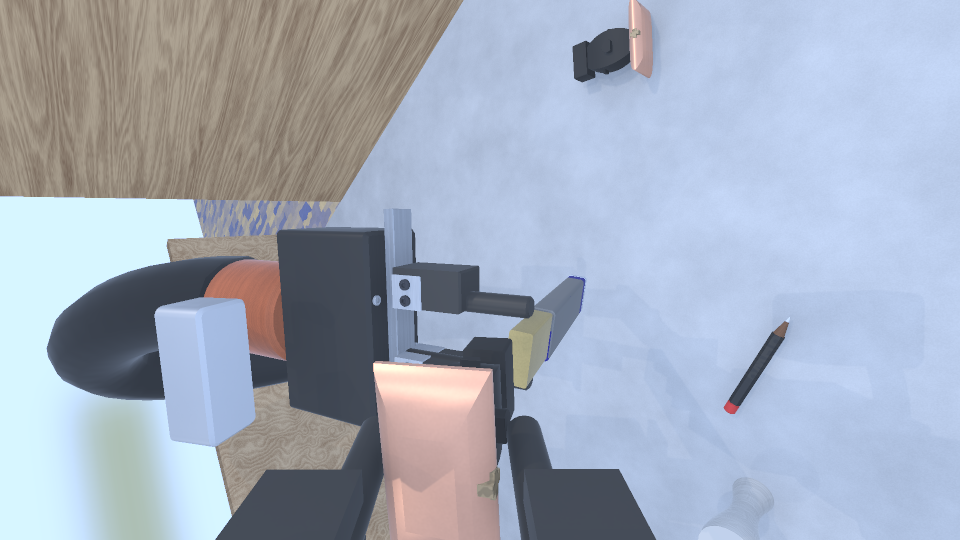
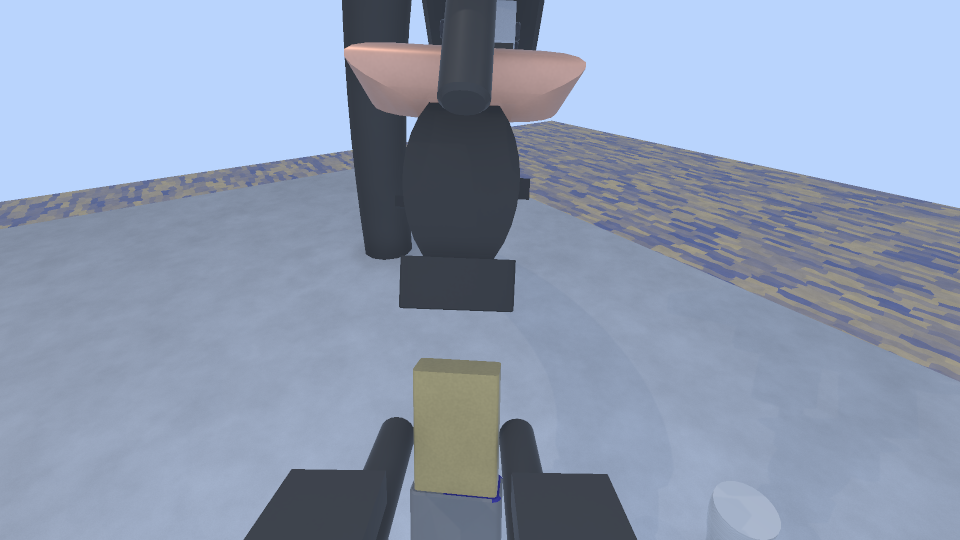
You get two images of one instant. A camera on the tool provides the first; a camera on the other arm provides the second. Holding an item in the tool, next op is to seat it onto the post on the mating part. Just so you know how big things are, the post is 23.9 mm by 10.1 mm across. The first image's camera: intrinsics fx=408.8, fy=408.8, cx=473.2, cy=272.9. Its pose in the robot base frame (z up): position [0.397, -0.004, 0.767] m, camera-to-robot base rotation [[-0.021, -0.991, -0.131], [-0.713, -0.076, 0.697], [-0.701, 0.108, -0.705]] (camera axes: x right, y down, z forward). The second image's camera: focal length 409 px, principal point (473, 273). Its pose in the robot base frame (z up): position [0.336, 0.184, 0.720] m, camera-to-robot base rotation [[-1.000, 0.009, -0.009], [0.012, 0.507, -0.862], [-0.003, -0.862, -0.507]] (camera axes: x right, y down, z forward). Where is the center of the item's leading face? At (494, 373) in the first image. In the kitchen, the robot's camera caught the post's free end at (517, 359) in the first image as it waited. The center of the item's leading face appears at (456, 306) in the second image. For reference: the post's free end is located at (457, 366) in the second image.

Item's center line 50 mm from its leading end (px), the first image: (449, 452)
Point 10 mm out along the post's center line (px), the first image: (510, 367)
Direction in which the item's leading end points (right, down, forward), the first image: [0.28, -0.18, 0.94]
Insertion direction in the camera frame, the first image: [0.39, -0.15, 0.91]
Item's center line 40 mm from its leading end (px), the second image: (462, 154)
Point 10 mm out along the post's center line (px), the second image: (458, 332)
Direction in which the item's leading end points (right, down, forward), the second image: [-0.04, 1.00, 0.04]
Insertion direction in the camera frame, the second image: [-0.01, 0.99, 0.16]
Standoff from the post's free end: 18.2 mm
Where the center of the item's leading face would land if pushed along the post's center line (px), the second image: (456, 371)
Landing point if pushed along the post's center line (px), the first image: (509, 357)
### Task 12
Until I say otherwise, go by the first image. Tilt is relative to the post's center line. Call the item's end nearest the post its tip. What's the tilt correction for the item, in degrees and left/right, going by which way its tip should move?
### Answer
6.7° right
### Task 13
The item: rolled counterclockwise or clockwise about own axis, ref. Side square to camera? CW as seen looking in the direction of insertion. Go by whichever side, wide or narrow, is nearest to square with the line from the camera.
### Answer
Counterclockwise
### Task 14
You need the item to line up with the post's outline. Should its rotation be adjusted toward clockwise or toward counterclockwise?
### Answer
It should be adjusted toward clockwise.
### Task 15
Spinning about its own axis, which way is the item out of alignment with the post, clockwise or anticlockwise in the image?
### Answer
It's out anticlockwise.
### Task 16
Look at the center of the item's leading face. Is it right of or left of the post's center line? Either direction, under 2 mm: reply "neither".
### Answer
Left
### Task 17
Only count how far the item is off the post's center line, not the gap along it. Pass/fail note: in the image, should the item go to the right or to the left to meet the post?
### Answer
To the right
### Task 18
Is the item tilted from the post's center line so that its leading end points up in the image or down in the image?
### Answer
Up
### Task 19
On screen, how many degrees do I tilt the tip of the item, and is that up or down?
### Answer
1.6°, down
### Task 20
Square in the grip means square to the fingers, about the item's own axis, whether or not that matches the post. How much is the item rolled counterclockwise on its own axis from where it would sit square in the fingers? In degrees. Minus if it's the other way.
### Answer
3.1
